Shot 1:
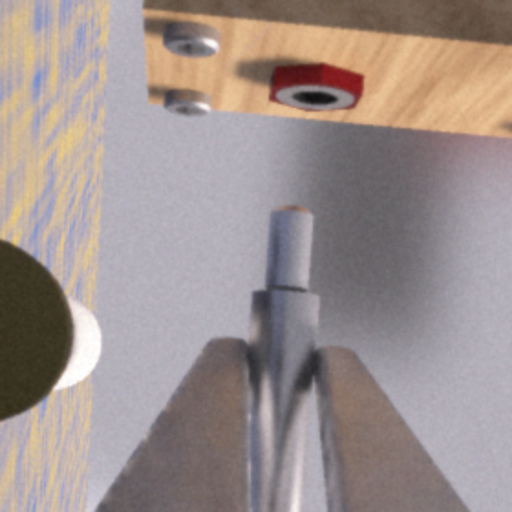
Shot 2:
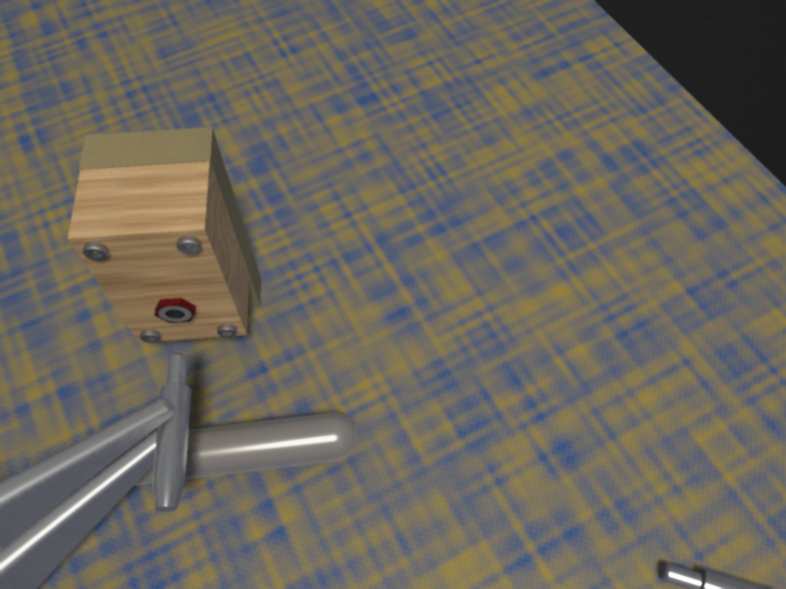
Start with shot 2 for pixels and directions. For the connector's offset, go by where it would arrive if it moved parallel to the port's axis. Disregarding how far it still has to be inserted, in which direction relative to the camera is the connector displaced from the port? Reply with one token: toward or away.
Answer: away
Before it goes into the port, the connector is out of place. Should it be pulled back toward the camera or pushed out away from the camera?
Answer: Pulled back
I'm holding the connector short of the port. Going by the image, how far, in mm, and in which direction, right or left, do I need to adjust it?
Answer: 2 mm, left
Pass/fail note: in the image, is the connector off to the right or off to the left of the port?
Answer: Off to the right
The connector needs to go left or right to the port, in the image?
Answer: Left
